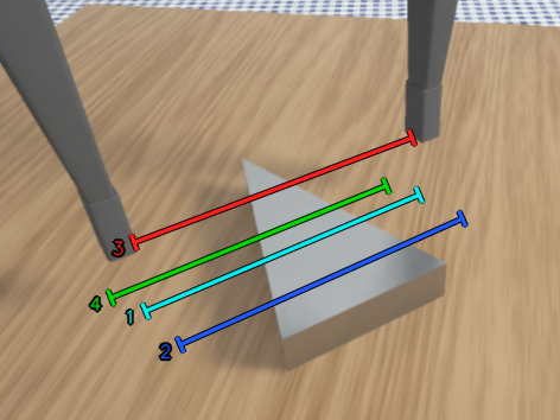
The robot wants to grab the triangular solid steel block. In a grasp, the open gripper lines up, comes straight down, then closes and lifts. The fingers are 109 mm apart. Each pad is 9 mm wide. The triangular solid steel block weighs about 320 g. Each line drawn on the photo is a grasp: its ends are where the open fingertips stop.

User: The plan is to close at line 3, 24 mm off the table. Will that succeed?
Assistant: No
